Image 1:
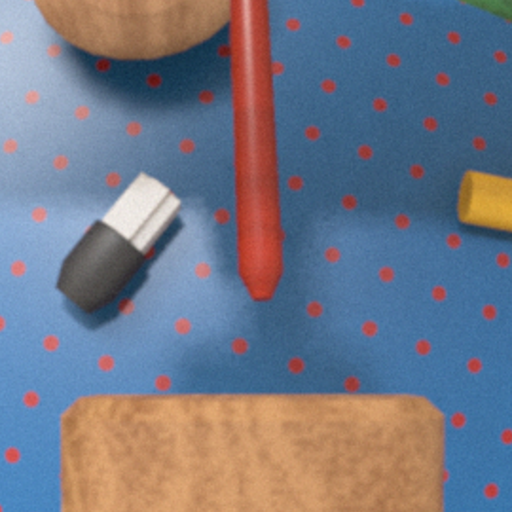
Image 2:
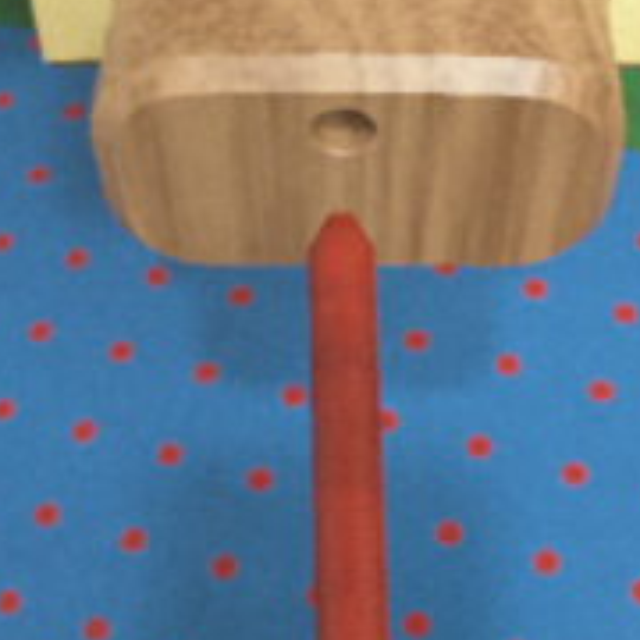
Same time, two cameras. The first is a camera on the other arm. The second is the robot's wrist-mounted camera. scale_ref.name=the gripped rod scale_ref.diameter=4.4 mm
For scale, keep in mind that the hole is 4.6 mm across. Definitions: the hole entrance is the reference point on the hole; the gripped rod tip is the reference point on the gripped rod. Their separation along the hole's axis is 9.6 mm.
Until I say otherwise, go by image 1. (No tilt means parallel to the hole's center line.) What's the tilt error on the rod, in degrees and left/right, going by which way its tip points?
2° right

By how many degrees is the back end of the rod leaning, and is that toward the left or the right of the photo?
2°, toward the left.

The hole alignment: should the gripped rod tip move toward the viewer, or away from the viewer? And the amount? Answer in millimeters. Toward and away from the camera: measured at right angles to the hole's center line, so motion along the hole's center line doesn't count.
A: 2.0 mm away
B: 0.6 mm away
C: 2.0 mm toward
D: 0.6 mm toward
A

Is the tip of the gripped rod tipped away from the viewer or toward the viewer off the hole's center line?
Toward
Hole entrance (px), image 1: x=262, y=399
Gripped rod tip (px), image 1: x=262, y=299
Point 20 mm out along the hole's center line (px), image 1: x=261, y=198
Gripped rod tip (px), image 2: x=340, y=217
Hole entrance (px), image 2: x=343, y=131
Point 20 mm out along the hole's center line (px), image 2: x=337, y=365
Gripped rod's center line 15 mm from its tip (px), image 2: x=345, y=426
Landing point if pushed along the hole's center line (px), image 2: x=343, y=112
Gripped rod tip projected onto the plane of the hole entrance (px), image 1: x=262, y=399

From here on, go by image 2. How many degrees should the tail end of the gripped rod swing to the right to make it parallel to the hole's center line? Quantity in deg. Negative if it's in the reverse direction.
-2

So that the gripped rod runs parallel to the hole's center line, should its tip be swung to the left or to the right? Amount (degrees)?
2° right
